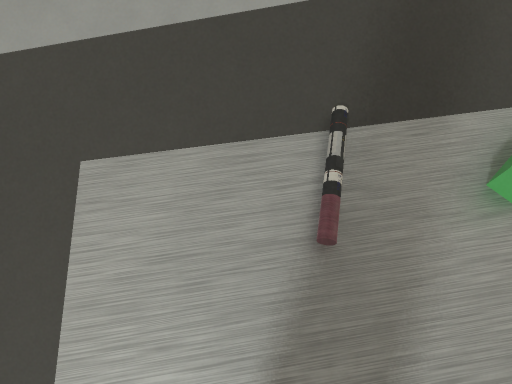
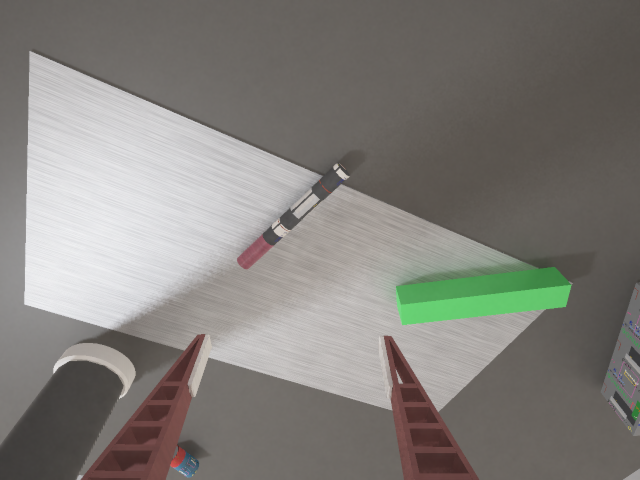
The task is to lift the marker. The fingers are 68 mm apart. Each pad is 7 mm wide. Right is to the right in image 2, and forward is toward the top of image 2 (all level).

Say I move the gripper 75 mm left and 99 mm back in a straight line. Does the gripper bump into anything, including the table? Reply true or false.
false
